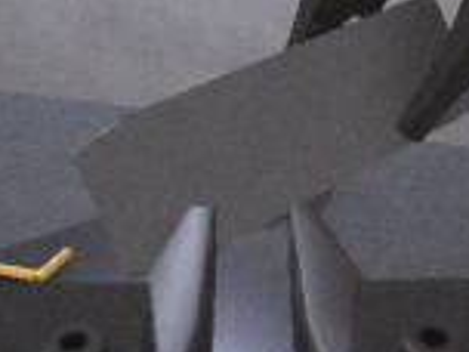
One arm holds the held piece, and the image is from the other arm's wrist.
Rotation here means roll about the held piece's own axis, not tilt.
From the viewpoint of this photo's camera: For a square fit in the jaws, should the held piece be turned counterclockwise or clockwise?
clockwise
